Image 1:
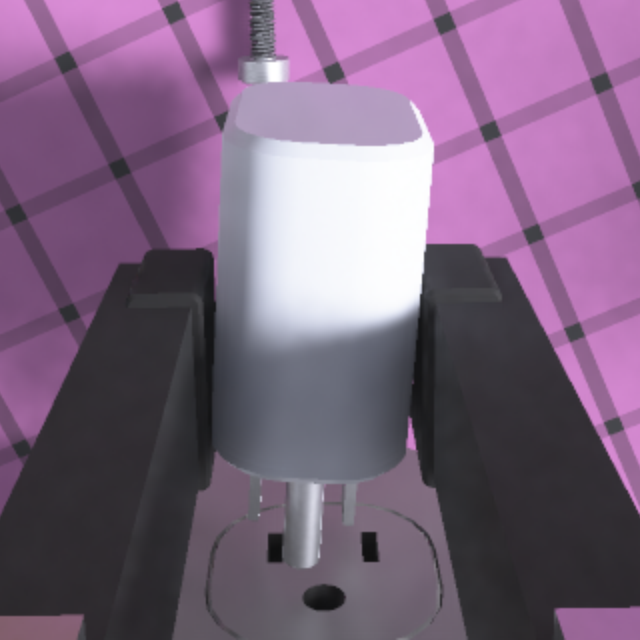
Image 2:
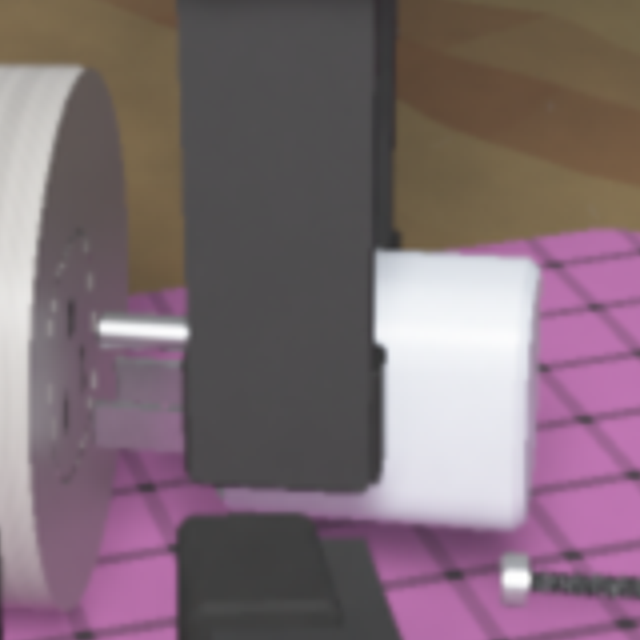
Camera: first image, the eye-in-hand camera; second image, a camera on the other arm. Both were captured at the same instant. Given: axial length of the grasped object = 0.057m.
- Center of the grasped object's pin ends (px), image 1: [300, 533]
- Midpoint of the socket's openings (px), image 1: [323, 569]
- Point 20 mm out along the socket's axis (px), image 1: [321, 430]
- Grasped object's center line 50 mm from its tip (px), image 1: [323, 170]
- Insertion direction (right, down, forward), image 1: [0.02, 0.97, 0.25]
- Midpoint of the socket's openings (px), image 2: [72, 356]
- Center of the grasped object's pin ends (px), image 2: [102, 367]
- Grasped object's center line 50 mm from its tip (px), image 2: [473, 392]
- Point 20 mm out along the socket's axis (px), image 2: [220, 363]
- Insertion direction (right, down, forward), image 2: [-0.98, -0.05, 0.19]
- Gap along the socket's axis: 3.5 mm
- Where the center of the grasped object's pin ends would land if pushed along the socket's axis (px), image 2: [77, 366]
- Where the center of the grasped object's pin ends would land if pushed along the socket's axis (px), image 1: [301, 556]

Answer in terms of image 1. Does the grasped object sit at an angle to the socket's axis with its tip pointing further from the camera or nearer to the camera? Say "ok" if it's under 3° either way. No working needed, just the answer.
ok

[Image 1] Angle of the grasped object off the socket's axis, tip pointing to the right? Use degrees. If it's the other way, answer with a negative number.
-4

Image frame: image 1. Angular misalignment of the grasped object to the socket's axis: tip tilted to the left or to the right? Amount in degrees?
Left, 4°

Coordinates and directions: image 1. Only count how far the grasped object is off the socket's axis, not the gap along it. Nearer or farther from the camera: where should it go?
nearer

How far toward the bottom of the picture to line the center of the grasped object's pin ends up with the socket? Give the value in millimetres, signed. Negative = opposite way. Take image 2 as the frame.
-1.3
